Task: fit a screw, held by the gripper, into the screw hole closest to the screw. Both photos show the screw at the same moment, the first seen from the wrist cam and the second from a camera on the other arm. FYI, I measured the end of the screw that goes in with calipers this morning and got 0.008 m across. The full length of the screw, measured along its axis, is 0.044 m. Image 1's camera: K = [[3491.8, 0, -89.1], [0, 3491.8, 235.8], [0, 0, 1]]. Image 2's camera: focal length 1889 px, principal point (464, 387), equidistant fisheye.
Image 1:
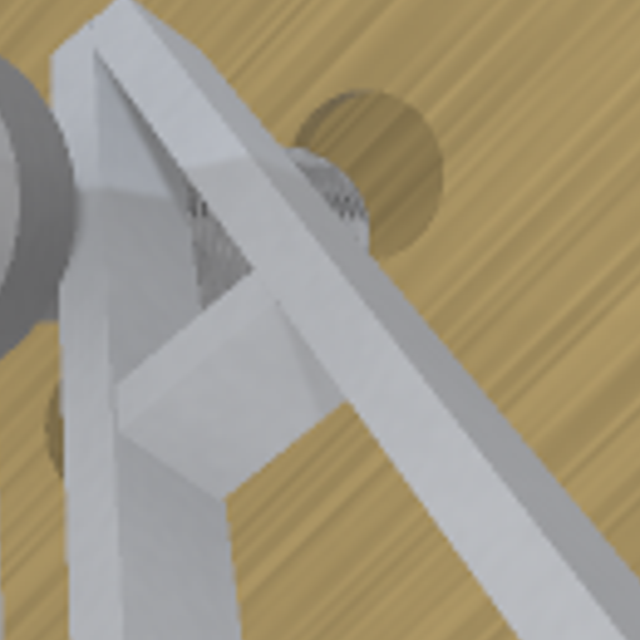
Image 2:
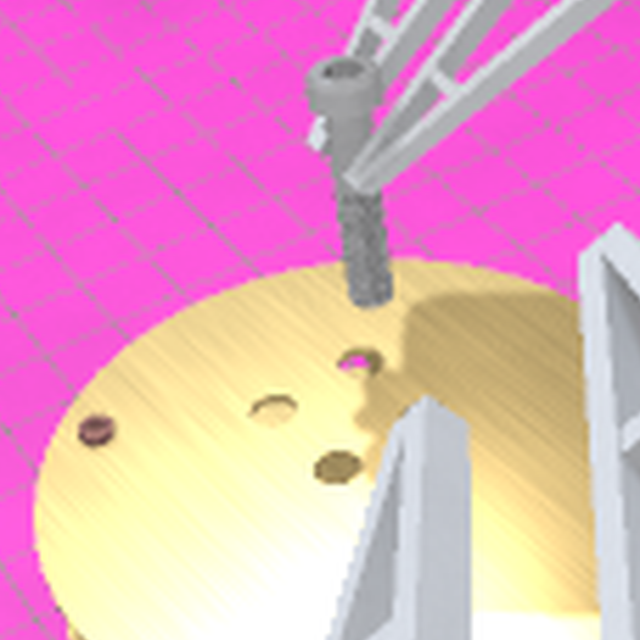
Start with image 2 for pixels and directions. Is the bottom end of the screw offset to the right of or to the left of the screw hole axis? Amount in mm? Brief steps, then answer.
Tip at (371, 297), screw hole at (361, 362)
Gap along the axis ≈ 13.2 mm
Pushed straight in, it lands at (378, 354)
Its miss has a component of 18.2 px right
Scale that way ≈ 5.69 px/mm
Offset = 18.2 / 5.69 = 3.2 mm
Answer: 3.2 mm right

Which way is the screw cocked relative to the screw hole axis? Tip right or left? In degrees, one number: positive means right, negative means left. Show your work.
Tip at (371, 297)
30 mm back along its center line: (352, 146)
If it were straight, that would be at (356, 156)
The difference has a component of 2.5 px left
At about 6.17 px/mm, that's 2.5 / 6.17 = 0.4 mm
Its tail end leans asin(0.4 / 30) = 1° that way, so its tip points right
Answer: 1

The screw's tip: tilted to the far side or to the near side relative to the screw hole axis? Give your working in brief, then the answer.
Tip at (371, 297)
30 mm back along its center line: (352, 146)
If it were straight, that would be at (356, 156)
The difference has a component of 10.9 px to the far side
At about 3.52 px/mm, that's 10.9 / 3.52 = 3.1 mm
Its tail end leans asin(3.1 / 30) = 6° that way, so its tip points to the near side
Answer: near side

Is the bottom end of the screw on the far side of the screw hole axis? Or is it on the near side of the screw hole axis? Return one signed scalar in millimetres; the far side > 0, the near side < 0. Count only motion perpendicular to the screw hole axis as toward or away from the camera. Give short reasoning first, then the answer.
Image 2: tip at (371, 297), screw hole at (361, 362)
Image 1: tip at (289, 236), screw hole at (364, 175)
Let g be the gap along the axis, d the offset away from image 2's camera, and s the offset to the right in image 2
s ≈ 3.2 mm
In image 2 it looks 11.0 mm out along the axis: 0.75 g + 0.66 d = 11.0
In image 1 it looks 3.3 mm out along the axis: 0.41 g - 0.89 d - 0.19 s = 3.3
Solving: g = 13.2 mm, d = 1.7 mm
Answer: 1.7
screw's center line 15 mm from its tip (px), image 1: (165, 227)
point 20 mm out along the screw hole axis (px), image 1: (174, 172)
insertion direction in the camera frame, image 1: [0.52, -0.01, 0.85]
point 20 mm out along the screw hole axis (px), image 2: (350, 275)
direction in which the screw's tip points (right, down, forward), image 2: [0.08, 0.80, 0.60]
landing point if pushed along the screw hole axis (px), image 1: (408, 234)

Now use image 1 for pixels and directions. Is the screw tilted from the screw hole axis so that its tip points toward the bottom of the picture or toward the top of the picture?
down

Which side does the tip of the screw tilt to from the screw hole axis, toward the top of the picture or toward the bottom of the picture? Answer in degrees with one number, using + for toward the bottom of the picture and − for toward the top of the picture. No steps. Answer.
2
